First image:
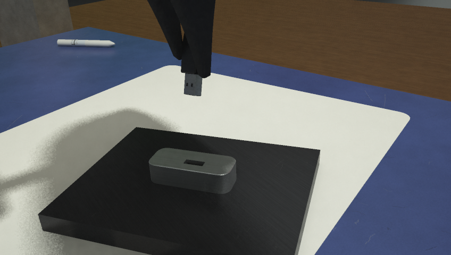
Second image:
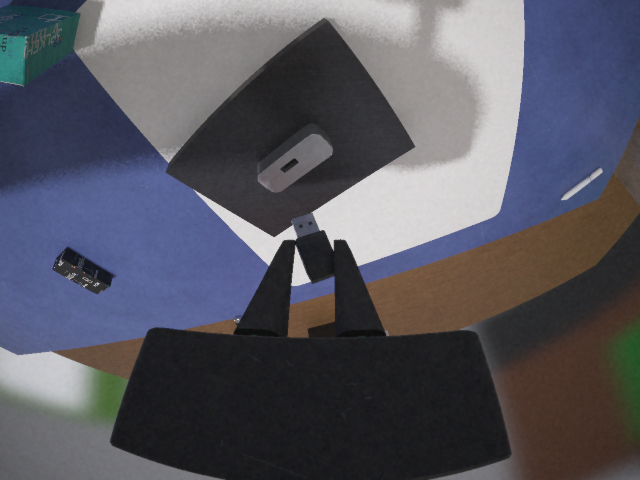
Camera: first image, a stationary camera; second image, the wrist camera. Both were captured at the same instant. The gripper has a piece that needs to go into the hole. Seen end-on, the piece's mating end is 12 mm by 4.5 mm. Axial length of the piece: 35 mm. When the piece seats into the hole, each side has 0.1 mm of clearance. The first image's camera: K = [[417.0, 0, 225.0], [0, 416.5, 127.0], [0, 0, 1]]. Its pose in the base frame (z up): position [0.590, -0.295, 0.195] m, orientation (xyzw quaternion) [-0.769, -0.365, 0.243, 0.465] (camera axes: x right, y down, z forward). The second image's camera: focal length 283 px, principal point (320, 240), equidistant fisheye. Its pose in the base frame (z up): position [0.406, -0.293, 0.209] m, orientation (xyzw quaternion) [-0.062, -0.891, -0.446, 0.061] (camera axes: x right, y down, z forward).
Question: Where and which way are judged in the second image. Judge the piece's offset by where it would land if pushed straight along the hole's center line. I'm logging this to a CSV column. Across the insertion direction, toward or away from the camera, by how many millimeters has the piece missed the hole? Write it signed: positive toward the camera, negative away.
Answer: -3.8
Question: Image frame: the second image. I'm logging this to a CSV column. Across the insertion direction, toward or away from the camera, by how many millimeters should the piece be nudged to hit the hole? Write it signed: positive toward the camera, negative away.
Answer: 3.8
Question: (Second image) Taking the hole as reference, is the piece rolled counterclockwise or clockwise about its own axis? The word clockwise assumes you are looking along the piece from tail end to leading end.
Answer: Clockwise
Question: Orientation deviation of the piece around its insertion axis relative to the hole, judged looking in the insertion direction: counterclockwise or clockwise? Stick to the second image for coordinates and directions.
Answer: clockwise
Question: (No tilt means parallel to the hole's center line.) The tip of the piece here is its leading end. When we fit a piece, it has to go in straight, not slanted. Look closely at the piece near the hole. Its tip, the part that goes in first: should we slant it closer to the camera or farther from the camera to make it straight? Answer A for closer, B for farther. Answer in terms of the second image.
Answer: B
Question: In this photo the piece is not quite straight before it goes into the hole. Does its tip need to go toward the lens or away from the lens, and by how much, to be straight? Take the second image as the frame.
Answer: Away from the lens, 17°
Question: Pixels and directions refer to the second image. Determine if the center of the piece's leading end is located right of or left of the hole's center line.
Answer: Right
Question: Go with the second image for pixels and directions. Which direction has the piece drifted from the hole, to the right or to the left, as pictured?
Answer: It has drifted to the right.
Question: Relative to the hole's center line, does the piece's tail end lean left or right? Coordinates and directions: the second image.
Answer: Right
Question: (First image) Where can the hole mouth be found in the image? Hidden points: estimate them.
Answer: (194, 162)
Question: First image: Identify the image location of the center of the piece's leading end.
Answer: (192, 95)
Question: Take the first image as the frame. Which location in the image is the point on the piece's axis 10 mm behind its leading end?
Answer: (193, 77)
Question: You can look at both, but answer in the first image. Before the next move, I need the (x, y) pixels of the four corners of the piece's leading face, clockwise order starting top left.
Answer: (183, 94), (190, 94), (201, 96), (194, 95)
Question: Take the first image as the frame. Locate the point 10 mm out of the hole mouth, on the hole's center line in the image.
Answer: (193, 148)
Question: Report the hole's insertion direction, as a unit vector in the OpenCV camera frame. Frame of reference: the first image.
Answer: [0.04, 0.89, 0.45]
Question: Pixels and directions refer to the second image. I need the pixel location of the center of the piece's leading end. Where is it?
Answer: (301, 217)
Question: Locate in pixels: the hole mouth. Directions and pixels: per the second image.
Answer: (289, 165)
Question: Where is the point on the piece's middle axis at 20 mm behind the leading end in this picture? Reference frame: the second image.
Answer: (315, 250)
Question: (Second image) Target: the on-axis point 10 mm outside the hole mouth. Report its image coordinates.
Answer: (290, 175)
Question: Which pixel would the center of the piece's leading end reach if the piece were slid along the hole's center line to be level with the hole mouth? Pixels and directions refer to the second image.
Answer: (294, 169)
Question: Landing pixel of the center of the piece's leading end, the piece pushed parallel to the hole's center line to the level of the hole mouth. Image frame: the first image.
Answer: (197, 158)
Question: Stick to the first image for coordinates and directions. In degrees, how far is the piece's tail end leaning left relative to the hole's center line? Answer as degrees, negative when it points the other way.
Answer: -8
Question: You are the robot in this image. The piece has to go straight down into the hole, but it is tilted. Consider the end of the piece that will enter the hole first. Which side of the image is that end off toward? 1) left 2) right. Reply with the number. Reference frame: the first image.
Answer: 1
